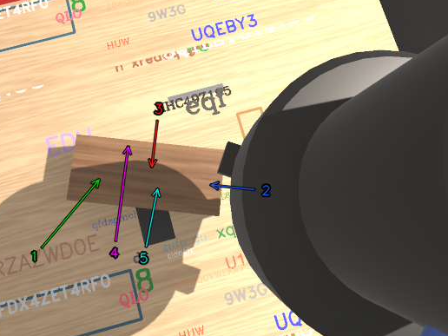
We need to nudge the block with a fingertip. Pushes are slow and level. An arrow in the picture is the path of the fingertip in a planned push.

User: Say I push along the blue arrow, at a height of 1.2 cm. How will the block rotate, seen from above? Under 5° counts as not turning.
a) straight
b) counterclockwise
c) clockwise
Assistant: a
